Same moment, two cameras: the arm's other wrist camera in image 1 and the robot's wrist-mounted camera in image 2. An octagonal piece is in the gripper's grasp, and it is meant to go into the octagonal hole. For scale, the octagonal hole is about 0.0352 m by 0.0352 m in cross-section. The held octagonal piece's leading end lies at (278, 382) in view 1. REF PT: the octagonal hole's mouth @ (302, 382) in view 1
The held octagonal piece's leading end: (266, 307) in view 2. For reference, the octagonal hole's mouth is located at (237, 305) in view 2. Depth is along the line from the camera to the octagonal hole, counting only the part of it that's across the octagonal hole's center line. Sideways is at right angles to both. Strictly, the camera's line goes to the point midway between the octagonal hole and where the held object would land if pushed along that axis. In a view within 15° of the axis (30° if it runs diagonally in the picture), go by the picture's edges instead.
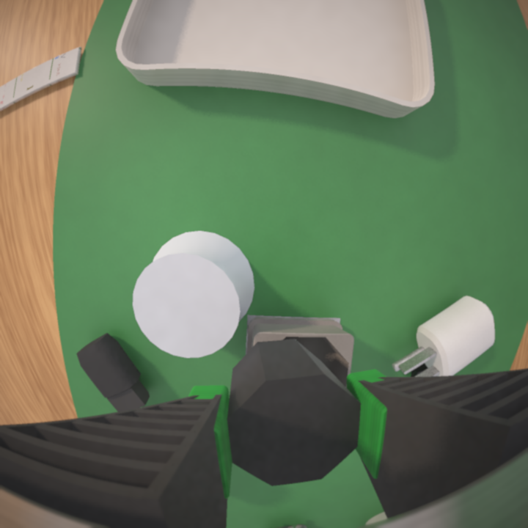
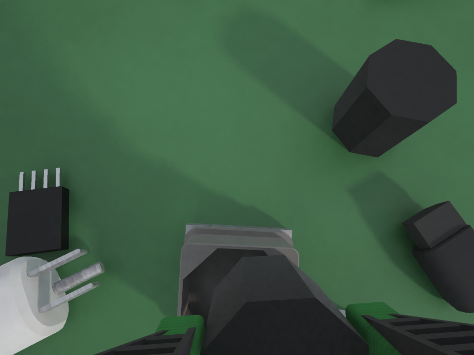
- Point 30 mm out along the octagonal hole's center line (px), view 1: (322, 420)
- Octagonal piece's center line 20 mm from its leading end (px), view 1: (286, 406)
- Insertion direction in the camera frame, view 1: [-0.03, 0.03, 1.00]
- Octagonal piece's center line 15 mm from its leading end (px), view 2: (272, 329)
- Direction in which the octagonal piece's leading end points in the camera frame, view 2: [0.00, 0.04, 1.00]
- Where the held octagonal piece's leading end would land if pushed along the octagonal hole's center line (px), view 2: (266, 307)
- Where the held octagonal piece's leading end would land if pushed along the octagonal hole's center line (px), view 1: (278, 381)

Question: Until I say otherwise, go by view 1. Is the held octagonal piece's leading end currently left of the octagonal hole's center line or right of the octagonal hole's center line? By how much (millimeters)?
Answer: 8.2 mm left

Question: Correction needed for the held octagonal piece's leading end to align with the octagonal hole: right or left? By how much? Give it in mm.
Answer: 8.2 mm right

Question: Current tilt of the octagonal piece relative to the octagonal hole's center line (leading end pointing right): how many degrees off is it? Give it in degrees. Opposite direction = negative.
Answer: -1

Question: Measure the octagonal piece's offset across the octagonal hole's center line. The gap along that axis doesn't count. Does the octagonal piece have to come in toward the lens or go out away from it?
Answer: out

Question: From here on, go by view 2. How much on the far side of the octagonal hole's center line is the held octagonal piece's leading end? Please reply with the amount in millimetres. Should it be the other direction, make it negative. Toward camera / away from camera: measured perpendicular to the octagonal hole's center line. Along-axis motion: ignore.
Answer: 2.1
